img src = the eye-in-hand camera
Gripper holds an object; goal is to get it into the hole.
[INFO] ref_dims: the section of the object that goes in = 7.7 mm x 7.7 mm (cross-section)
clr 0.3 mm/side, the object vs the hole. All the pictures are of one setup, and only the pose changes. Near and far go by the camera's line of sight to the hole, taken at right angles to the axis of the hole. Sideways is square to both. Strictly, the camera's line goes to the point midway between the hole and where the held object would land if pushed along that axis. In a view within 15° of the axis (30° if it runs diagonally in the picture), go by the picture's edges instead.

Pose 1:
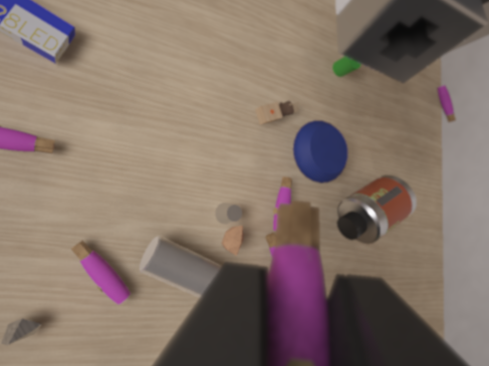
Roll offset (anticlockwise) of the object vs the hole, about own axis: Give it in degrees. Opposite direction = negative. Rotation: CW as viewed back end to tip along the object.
23.0

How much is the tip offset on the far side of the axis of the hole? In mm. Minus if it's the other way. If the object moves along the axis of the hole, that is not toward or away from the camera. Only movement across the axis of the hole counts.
17.1

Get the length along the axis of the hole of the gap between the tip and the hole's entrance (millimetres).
22.4 mm

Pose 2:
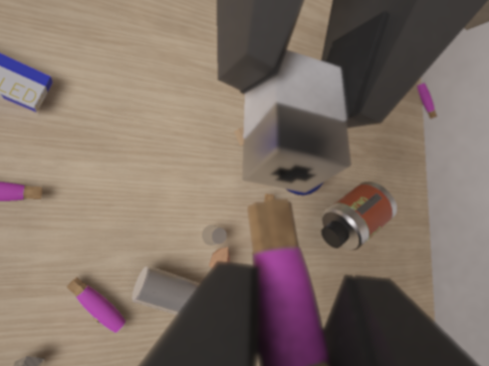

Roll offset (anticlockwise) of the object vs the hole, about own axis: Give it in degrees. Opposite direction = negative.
-2.8

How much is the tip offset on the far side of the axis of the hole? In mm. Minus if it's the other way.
-0.9

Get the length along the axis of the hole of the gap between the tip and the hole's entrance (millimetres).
6.3 mm

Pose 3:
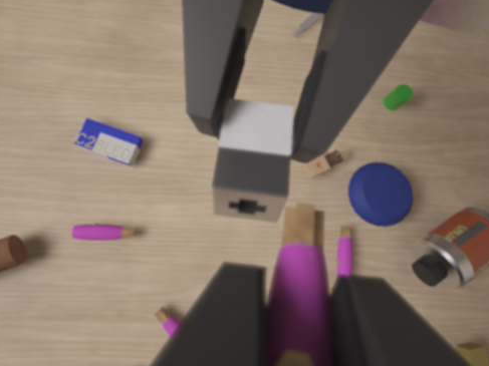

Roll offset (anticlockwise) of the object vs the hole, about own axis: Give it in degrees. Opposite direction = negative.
8.9

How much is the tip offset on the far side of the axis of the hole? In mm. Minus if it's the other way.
-3.6

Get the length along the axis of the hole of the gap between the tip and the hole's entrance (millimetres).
1.7 mm

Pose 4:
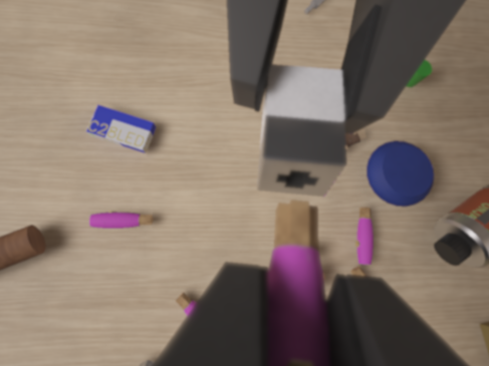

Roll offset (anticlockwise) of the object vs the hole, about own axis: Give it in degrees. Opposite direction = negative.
0.0

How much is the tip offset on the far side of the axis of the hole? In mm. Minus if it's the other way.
0.0

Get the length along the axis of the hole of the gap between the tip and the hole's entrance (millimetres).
6.0 mm

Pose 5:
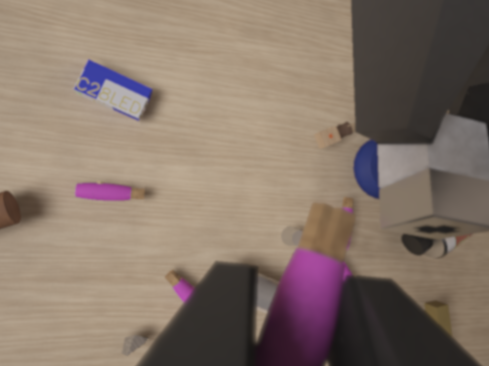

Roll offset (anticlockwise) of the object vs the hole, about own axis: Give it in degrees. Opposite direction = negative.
-15.3

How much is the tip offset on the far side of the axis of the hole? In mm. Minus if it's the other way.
-18.7

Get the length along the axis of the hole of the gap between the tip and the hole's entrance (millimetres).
1.2 mm

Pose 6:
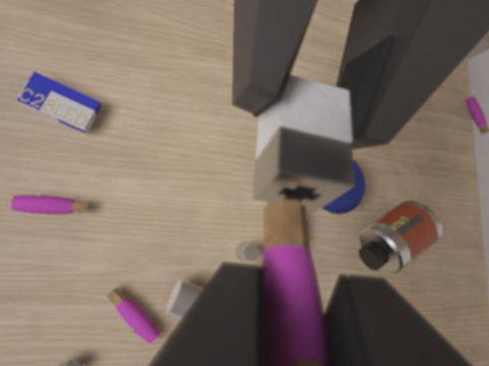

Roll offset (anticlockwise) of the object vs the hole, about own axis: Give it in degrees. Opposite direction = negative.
3.0

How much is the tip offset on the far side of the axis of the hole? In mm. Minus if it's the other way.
-1.5

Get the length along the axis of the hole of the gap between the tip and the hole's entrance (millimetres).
3.4 mm

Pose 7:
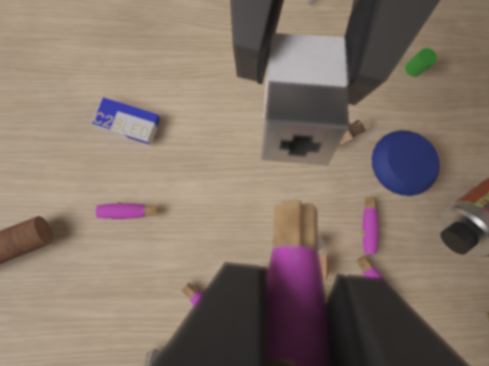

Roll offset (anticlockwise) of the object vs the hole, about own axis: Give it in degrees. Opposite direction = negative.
24.2

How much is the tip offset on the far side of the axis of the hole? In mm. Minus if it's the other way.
2.4

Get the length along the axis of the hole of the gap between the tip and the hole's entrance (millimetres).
12.5 mm
